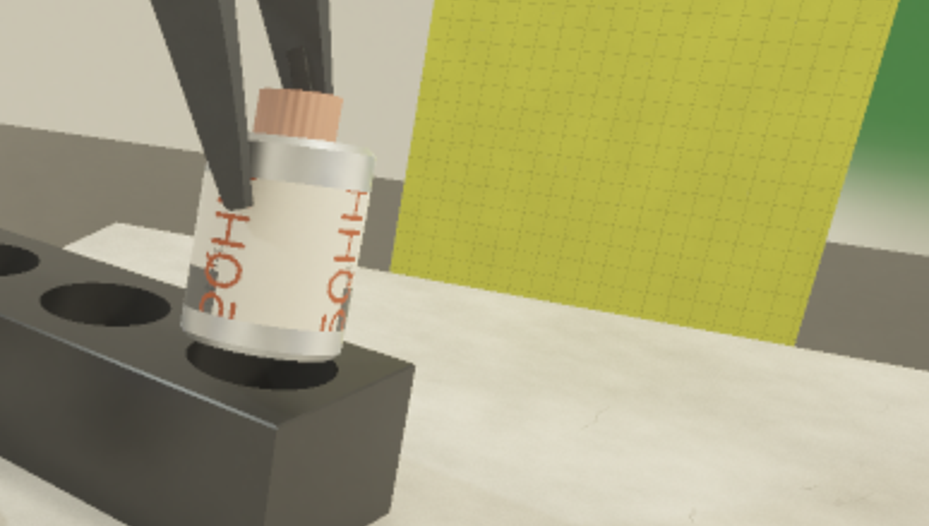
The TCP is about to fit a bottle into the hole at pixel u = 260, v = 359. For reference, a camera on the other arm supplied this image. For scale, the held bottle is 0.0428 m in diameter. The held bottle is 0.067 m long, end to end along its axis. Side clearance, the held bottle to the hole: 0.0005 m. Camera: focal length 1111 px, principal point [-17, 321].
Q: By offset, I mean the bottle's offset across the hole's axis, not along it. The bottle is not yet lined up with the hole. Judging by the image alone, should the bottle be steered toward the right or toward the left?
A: Toward the right
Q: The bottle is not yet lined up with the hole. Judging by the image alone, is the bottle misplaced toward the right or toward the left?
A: Toward the left
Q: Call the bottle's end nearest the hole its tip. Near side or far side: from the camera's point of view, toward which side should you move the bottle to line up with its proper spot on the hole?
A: Far side
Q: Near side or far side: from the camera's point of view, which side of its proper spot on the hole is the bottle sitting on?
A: Near side
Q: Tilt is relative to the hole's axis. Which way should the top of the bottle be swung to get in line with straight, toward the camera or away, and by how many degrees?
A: Toward the camera, 12°
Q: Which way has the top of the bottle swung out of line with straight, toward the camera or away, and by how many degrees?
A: Away from the camera, 12°
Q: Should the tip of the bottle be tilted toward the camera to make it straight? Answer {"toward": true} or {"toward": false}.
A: {"toward": false}
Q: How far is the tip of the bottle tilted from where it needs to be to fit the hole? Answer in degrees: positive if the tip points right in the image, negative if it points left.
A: -3°
